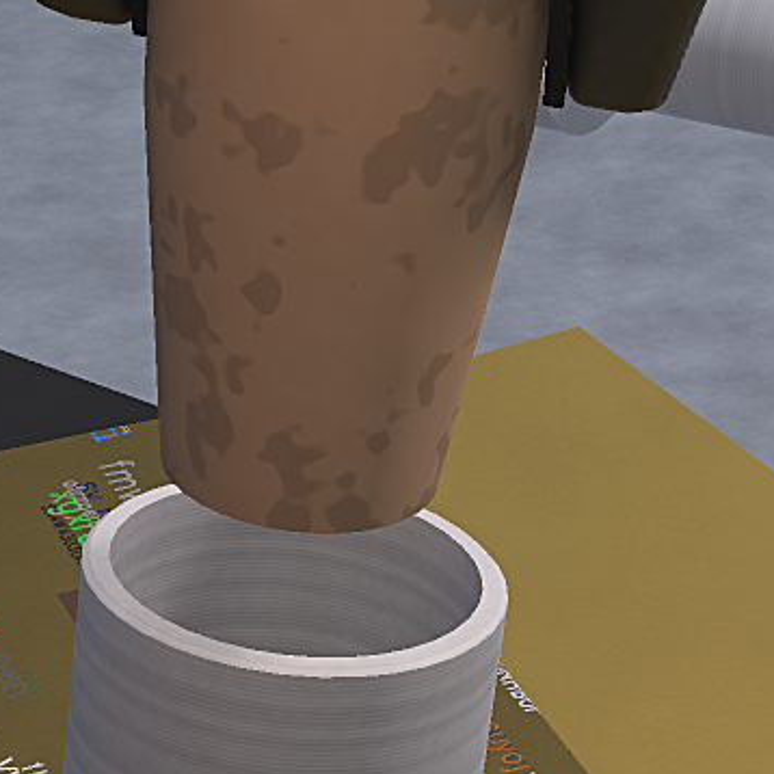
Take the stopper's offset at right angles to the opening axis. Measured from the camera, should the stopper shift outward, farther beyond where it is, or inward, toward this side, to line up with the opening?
Outward
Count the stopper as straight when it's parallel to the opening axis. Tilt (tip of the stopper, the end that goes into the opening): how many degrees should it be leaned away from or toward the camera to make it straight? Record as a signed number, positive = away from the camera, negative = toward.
-2°
